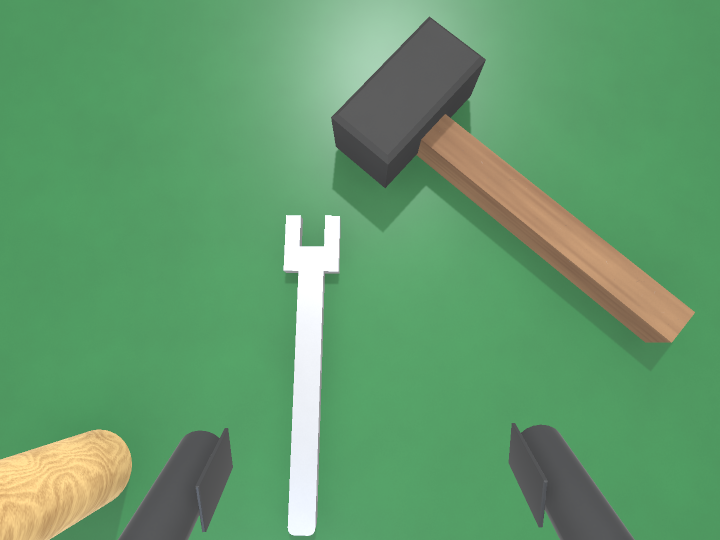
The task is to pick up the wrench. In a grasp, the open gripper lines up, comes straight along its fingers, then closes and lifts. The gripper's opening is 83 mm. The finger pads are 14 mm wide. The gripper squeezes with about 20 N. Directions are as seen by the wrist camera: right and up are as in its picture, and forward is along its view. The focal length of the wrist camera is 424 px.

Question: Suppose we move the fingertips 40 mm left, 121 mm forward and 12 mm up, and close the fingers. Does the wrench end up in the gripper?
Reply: Yes

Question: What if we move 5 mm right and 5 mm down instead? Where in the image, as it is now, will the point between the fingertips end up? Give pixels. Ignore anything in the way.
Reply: (386, 463)

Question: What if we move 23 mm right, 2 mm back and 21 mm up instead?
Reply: (449, 377)
